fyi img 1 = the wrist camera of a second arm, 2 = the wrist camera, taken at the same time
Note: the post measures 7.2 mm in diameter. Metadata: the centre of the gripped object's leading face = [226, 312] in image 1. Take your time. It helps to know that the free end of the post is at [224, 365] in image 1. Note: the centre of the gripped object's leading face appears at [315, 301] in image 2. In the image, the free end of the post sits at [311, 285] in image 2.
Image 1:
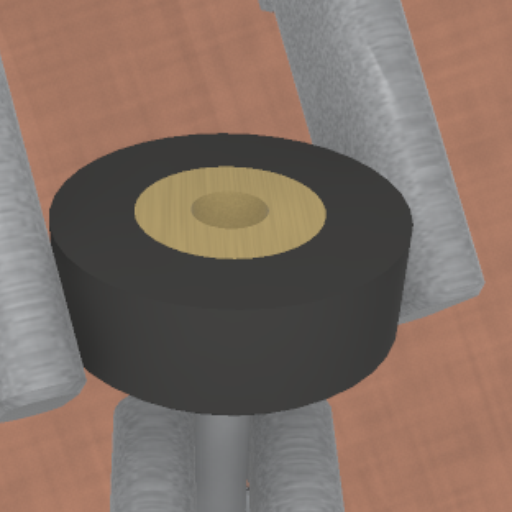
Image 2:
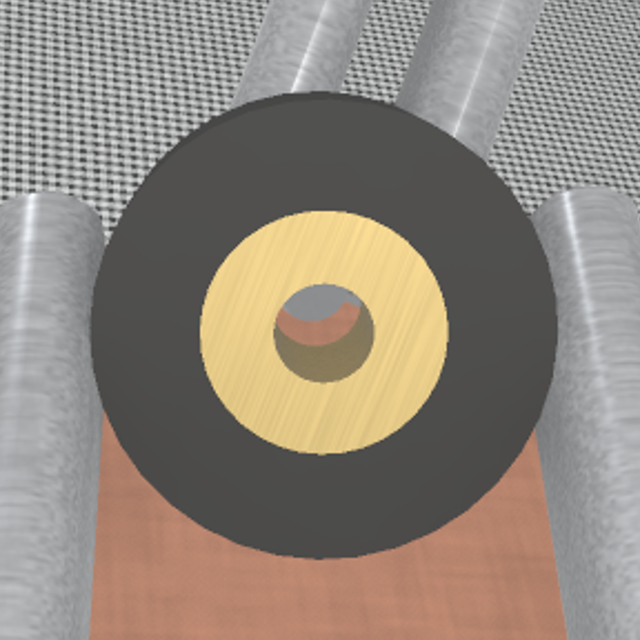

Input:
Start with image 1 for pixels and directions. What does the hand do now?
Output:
It's lined up and straight, so push it straight on.

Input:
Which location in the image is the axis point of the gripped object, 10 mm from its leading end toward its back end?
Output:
[228, 238]

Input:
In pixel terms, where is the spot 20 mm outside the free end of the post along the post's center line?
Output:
[229, 220]

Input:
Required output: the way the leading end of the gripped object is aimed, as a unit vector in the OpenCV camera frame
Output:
[0.00, 0.80, 0.60]

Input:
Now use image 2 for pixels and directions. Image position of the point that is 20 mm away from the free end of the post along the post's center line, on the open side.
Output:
[323, 330]

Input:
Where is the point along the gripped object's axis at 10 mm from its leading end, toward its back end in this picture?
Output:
[321, 324]

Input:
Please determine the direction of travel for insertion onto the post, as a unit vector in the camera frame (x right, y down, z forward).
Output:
[0.00, -0.11, 0.99]

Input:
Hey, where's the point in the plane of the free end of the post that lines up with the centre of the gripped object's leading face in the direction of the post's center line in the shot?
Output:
[311, 285]

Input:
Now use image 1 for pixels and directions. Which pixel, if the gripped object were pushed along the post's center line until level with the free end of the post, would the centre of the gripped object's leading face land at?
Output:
[224, 365]
